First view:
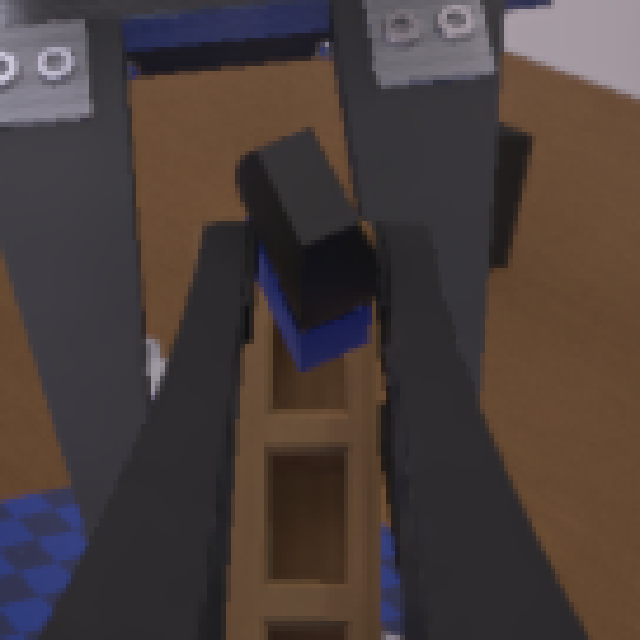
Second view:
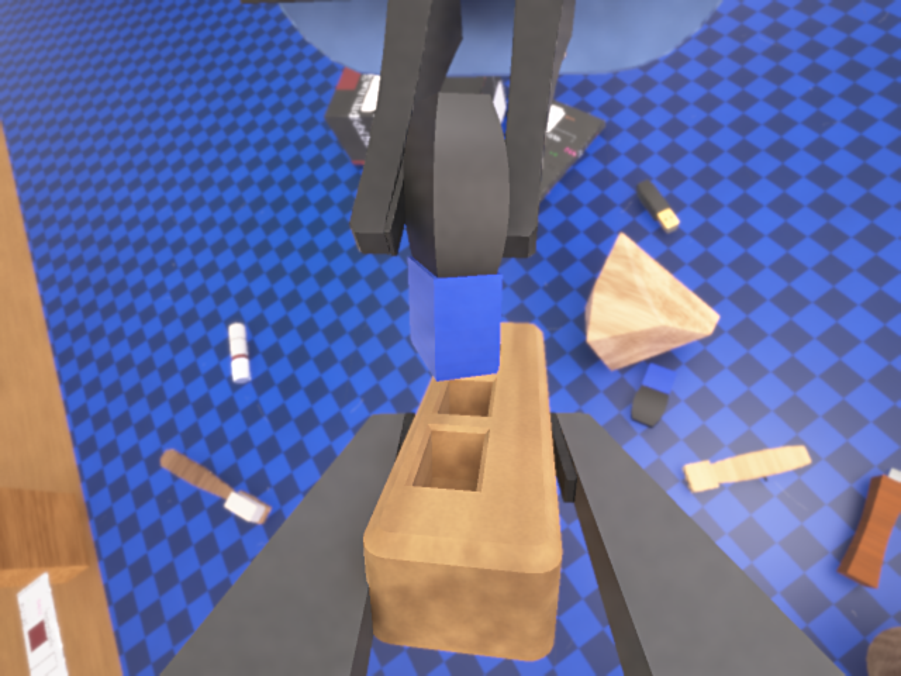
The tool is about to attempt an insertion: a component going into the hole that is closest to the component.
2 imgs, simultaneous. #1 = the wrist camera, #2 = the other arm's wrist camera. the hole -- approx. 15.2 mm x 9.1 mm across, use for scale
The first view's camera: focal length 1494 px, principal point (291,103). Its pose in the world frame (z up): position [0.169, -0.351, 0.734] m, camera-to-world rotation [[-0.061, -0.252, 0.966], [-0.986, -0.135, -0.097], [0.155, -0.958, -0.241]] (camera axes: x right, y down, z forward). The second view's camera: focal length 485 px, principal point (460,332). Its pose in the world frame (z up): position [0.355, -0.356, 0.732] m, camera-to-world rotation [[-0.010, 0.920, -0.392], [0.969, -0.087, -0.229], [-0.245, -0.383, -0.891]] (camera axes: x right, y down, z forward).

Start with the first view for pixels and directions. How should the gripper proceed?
Roll the component 25.1 degrees clockwise, as seen from its tail end. Then guide it straight in.

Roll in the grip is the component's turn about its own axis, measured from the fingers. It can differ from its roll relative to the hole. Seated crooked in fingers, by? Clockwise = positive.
-25.1°
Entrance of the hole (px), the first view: (308,351)
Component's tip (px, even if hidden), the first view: (307,304)
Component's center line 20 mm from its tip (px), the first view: (307,237)
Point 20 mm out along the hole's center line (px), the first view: (308,294)
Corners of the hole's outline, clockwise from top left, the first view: (273,293), (344,294), (345,410), (271,410)
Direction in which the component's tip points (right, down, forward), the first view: [0.01, 0.47, 0.88]
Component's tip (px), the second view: (451,357)
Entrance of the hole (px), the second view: (451,453)
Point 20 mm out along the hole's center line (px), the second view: (451,330)
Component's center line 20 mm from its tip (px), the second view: (450,212)
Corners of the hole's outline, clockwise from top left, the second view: (431,426), (485,429), (476,487), (411,482)
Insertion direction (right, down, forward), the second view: [0.00, 0.94, 0.34]
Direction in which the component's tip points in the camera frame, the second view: [0.00, 0.94, 0.34]
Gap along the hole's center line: 16 mm
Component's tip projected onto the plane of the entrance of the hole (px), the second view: (451,454)
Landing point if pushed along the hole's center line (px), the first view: (308,349)
